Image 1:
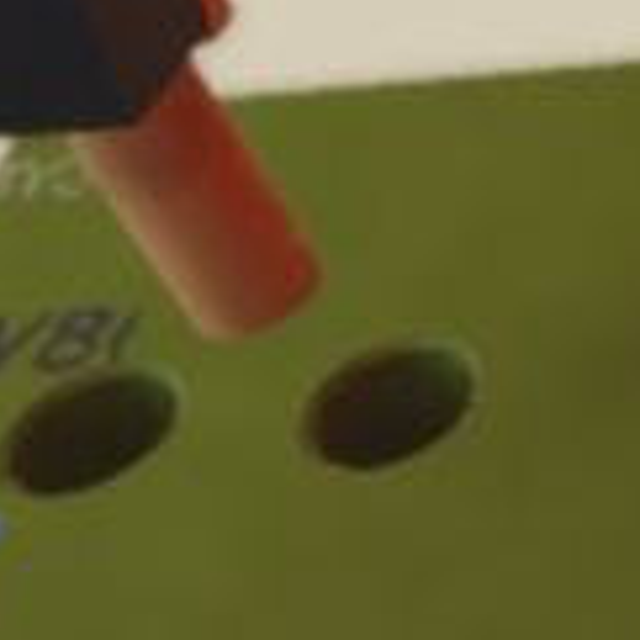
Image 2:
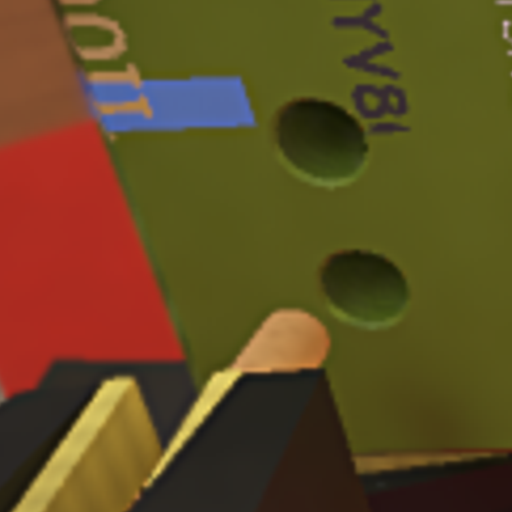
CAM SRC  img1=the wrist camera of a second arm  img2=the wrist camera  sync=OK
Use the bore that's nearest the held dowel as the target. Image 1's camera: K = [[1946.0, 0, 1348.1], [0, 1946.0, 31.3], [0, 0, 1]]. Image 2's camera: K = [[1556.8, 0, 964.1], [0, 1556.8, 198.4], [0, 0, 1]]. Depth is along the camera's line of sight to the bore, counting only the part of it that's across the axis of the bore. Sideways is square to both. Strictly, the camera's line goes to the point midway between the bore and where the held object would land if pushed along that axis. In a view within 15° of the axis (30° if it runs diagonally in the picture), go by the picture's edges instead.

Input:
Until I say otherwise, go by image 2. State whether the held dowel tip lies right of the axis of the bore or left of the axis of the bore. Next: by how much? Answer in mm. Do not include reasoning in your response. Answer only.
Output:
left, 2.0 mm
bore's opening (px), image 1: [391, 401]
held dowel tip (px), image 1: [259, 294]
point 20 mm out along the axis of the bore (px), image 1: [162, 9]
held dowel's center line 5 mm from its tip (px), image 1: [193, 192]
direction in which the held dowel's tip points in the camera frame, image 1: [0.13, 0.79, 0.59]
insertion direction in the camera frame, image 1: [0.07, 0.77, 0.63]
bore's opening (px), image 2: [363, 289]
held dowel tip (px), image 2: [295, 338]
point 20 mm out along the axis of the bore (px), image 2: [247, 469]
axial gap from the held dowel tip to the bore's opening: 7.9 mm
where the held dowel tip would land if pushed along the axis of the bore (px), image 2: [339, 274]
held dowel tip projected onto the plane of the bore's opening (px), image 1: [345, 432]
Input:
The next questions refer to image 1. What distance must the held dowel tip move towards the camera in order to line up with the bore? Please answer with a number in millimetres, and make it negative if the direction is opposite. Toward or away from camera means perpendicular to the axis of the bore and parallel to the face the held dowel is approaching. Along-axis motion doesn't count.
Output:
-0.3
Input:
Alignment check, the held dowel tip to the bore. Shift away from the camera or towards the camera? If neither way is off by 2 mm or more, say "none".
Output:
none
